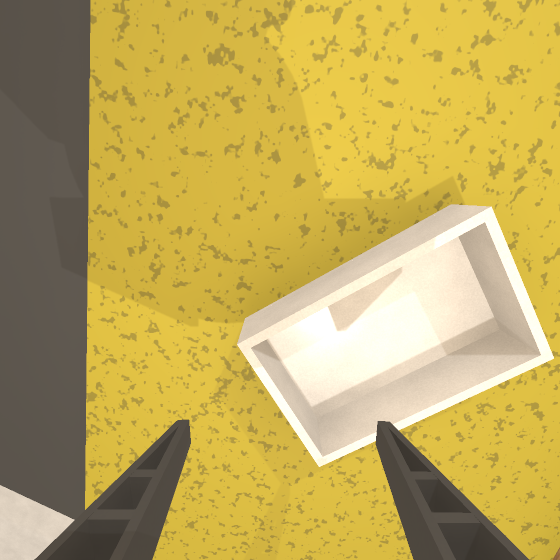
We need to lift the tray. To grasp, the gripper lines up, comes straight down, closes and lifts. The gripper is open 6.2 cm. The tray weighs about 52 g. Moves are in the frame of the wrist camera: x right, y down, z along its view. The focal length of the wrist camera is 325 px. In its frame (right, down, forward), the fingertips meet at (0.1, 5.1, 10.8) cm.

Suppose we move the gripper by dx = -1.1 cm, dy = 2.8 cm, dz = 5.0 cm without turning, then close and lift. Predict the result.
A finger hits the tray on the way in.

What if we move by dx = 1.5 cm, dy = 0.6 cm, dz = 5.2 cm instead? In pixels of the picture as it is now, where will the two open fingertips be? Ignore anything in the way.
(248, 395) and (374, 395)

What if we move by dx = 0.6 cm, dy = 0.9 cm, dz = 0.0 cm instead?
(207, 457) and (393, 458)
